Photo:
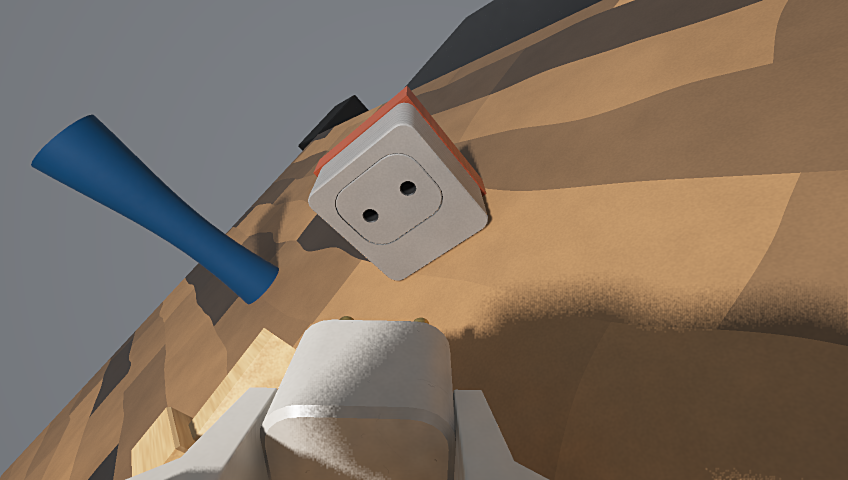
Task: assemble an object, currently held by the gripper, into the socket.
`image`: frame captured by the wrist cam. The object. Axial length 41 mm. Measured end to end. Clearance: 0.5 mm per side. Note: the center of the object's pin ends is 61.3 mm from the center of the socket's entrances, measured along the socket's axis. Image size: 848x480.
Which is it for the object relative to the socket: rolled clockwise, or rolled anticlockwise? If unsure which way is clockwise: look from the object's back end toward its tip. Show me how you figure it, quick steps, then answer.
Across its tip, its midline runs from (339, 321) to (429, 323)
Matched to the socket, that would run from (351, 344) to (419, 299)
So it's rolled about 39° clockwise
=> clockwise
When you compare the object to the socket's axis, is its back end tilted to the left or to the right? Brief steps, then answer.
Tip at (384, 322)
30 mm back along its center line: (367, 416)
If it were straight, that would be at (374, 435)
The difference has a component of 8.8 px to the left
At about 5.18 px/mm, that's 8.8 / 5.18 = 1.7 mm
Its back end leans asin(1.7 / 30) = 3° that way, so its tip points to the right
=> left
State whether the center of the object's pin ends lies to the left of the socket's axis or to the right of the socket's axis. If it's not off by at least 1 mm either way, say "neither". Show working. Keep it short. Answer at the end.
Tip at (384, 322), socket at (388, 202)
Gap along the axis ≈ 61.3 mm
Pushed straight in, it lands at (394, 203)
Its miss has a component of 5.6 px to the right
Scale that way ≈ 2.63 px/mm
Offset = 5.6 / 2.63 = 2.1 mm
=> right
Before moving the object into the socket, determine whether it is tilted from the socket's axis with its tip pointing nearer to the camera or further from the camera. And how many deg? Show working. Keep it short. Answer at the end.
If it were straight, the object would be seen about 47° from end-on
It's seen about 36° from end-on
Its back end leans 47 - 36 = 11° nearer to the camera, so its tip points further from the camera
=> further, 11 degrees
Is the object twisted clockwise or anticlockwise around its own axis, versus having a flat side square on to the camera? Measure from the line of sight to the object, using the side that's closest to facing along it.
anticlockwise
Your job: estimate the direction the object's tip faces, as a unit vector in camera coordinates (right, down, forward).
[0.02, -0.40, 0.92]
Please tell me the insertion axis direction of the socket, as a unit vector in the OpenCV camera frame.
[-0.02, -0.56, 0.83]
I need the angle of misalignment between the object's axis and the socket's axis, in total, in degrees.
11 degrees
